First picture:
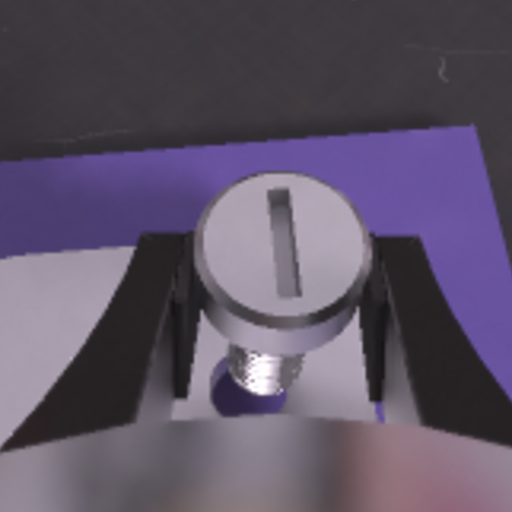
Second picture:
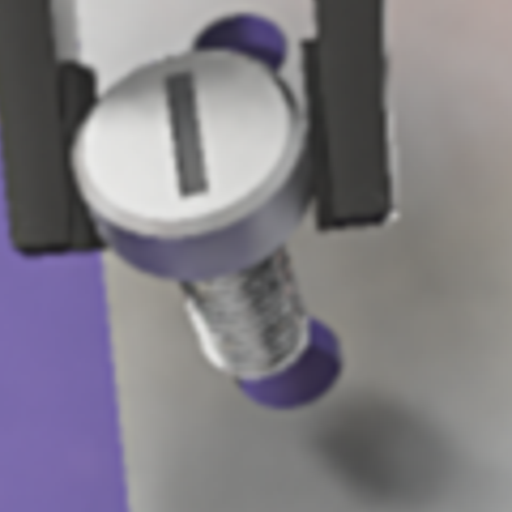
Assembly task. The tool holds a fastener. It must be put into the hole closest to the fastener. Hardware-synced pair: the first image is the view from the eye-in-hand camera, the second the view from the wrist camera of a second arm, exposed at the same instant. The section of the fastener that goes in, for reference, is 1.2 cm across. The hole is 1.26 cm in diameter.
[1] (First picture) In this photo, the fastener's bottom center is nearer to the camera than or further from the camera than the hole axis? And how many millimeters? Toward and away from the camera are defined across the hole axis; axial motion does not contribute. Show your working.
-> The first picture: bottom at (264, 358), hole at (248, 386)
The second picture: bottom at (257, 333), hole at (288, 361)
Let g be the gap along the axis, d the offset away from the first picture's camera, and s the offset to the right in the first picture
s ≈ 2.7 mm
In the first picture it looks 3.8 mm out along the axis: 0.36 g + 0.93 d - 0.02 s = 3.8
In the second picture it looks 3.7 mm out along the axis: 0.54 g - 0.84 d + 0.08 s = 3.7
Solving: g = 8.1 mm, d = 1.0 mm
Answer: Further, 1.0 mm

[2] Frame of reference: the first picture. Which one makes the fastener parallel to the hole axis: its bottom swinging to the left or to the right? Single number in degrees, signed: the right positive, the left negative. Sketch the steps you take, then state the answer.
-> Bottom at (264, 358)
30 mm back along its center line: (279, 268)
If it were straight, that would be at (263, 268)
The difference has a component of 15.8 px to the right
At about 7.58 px/mm, that's 15.8 / 7.58 = 2.1 mm
Its upper end leans asin(2.1 / 30) = 4° that way, so its bottom points to the left
Answer: 4

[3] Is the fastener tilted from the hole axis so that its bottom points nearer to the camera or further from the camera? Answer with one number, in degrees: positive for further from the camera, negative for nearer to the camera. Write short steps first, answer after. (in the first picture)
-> If it were straight, the fastener would be seen about 22° from end-on
It's seen about 23° from end-on
Its upper end leans 23 - 22 = 1° further from the camera, so its bottom points nearer to the camera
Answer: -1
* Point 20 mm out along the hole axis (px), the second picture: (267, 261)
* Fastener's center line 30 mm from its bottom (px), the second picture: (201, 176)
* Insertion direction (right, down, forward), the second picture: [0.04, 0.63, 0.77]
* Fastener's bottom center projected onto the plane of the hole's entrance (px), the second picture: (265, 372)
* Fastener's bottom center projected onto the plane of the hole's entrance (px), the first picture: (265, 379)

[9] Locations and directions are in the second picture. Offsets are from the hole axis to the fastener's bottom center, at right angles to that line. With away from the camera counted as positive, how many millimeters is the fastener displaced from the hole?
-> -0.8 mm

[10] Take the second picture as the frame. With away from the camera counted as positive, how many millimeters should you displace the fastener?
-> 0.8 mm
